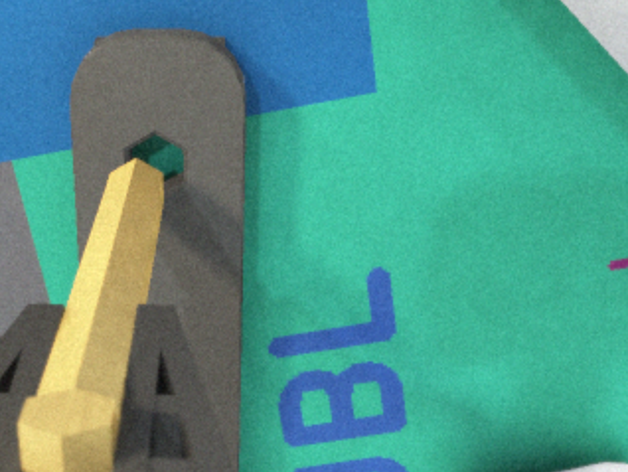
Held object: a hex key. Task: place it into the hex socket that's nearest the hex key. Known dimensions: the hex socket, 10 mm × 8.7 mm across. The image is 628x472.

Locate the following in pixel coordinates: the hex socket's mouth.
[155, 167]
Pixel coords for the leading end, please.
[137, 186]
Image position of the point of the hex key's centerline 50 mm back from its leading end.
[105, 314]
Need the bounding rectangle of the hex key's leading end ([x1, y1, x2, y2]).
[114, 162, 160, 210]
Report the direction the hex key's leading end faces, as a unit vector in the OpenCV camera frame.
[0.03, -0.49, 0.87]
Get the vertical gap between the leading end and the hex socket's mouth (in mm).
7.4 mm
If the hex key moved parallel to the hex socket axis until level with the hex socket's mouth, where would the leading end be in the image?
[140, 173]
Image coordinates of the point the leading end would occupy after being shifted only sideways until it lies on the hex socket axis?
[153, 180]
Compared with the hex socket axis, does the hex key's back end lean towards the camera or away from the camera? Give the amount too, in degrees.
0°
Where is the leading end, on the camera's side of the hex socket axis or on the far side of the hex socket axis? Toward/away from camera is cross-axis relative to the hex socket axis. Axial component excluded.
Far side
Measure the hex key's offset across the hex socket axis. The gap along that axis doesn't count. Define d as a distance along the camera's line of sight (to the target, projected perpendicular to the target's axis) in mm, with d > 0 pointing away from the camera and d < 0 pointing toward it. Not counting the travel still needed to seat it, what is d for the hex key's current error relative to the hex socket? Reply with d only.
1.6
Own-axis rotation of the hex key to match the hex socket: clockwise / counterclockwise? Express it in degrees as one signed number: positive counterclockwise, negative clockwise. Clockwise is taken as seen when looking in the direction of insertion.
0
